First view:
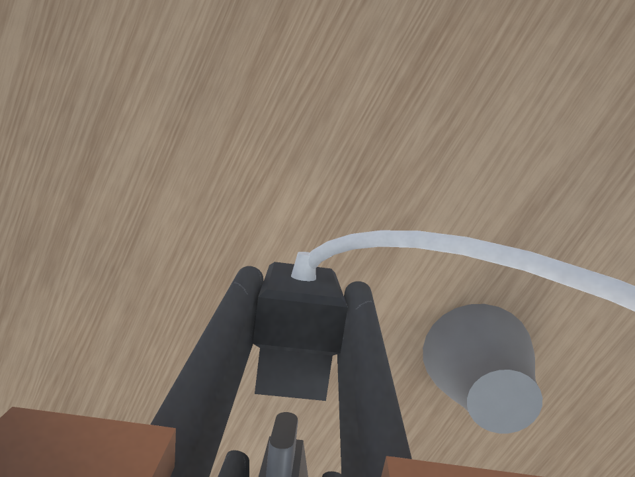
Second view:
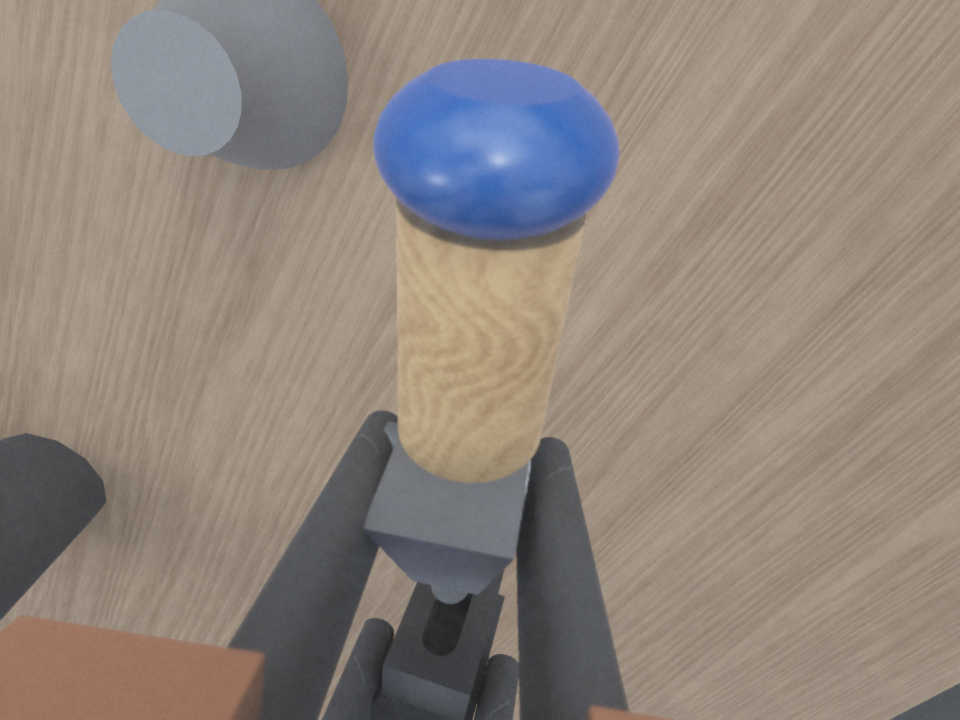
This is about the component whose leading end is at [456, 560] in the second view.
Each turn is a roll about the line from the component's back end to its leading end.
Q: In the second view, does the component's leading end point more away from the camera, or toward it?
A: Away

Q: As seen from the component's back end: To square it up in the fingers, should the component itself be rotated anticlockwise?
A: Yes
